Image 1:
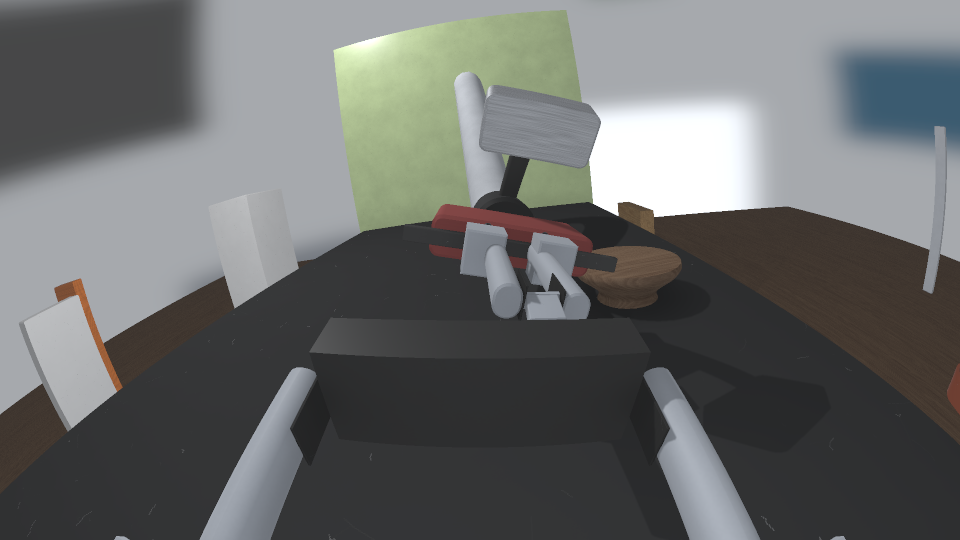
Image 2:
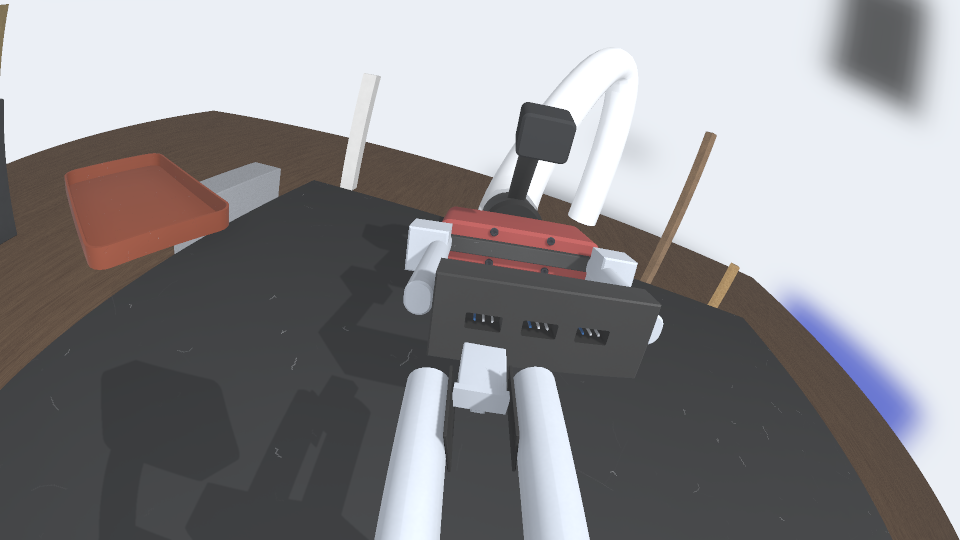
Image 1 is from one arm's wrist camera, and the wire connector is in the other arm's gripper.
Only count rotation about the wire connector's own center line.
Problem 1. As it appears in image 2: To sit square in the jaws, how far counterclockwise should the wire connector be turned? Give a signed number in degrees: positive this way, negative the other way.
+11
